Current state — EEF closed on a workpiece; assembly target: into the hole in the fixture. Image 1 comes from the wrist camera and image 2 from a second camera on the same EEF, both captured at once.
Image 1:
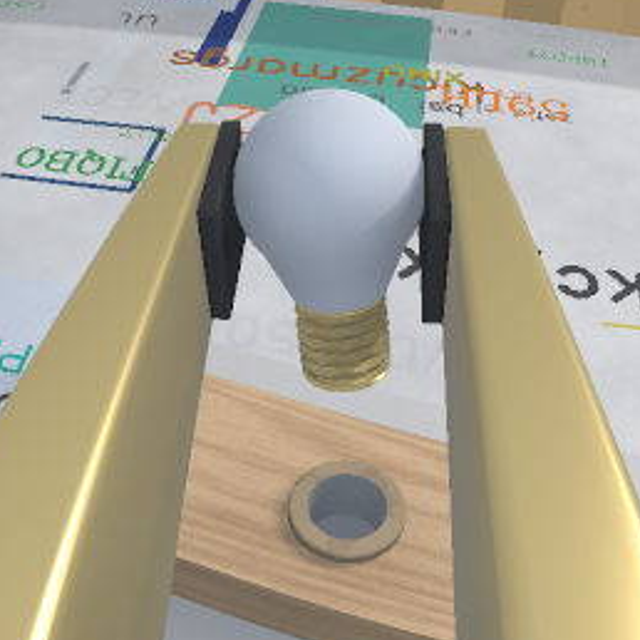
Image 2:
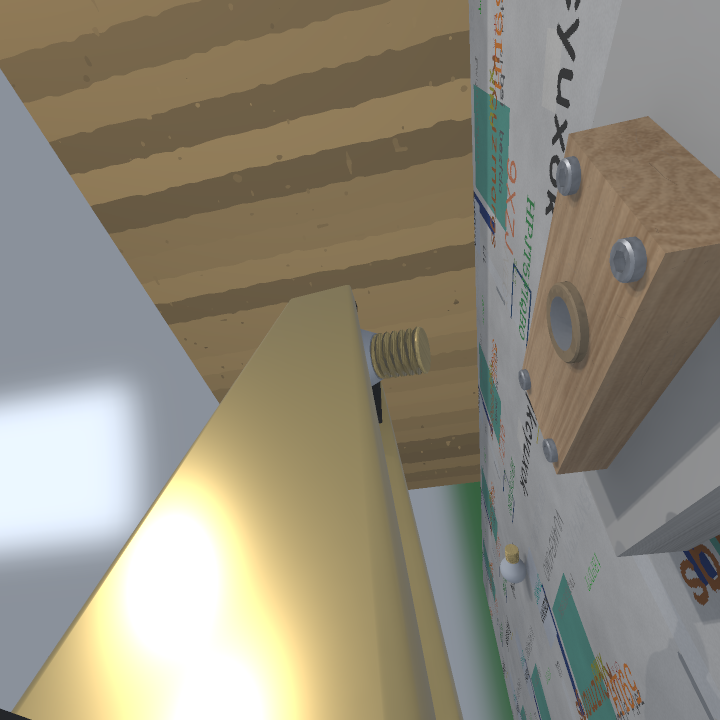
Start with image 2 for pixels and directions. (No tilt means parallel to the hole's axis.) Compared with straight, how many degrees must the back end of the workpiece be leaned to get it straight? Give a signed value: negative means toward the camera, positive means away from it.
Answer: -16°
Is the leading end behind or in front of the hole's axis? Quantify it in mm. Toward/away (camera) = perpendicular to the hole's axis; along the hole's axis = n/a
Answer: behind, 2 mm
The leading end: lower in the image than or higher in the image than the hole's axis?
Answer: lower
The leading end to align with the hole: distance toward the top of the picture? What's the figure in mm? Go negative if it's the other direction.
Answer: 1
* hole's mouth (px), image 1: (347, 506)
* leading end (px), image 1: (346, 368)
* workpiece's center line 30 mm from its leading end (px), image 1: (326, 153)
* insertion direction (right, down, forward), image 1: [-0.08, 0.80, 0.60]
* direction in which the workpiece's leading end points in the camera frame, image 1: [0.06, 0.92, 0.40]
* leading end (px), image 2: (424, 349)
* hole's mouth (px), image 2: (560, 323)
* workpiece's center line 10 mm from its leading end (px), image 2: (386, 355)
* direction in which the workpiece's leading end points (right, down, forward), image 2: [0.91, -0.13, -0.39]
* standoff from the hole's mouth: 31 mm
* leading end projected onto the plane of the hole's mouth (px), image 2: (558, 328)
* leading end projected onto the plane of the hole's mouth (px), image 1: (335, 500)
